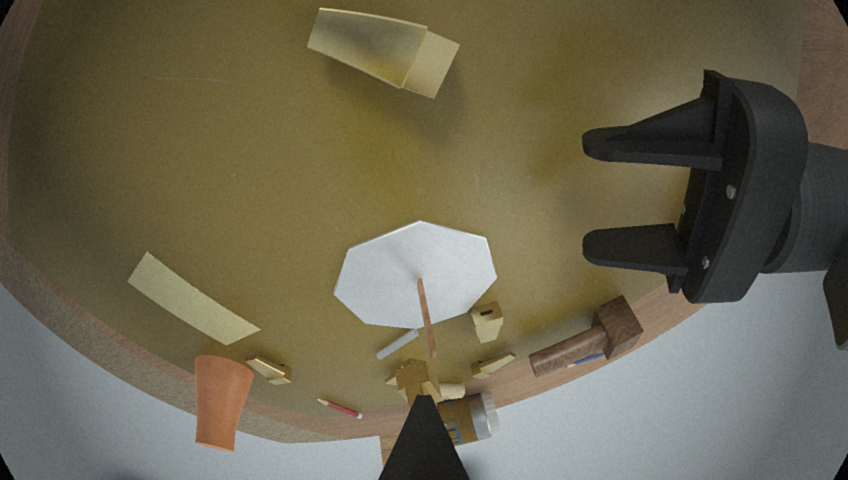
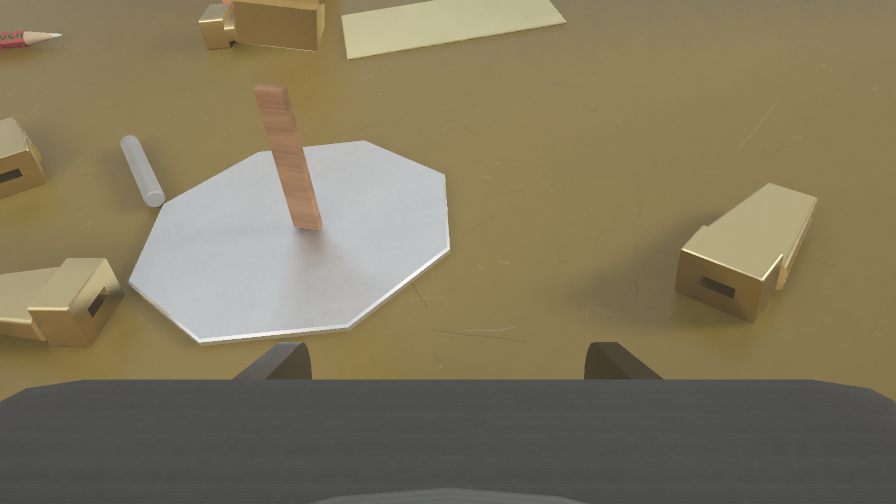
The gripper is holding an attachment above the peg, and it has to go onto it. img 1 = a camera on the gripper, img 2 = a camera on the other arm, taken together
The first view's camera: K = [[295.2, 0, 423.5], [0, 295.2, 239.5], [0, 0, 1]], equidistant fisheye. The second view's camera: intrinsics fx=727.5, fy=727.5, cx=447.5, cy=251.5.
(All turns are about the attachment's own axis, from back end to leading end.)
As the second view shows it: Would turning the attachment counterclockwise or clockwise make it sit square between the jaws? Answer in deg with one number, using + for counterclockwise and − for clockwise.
-19
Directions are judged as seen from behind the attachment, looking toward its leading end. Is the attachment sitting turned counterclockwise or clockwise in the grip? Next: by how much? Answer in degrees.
counterclockwise, 19°
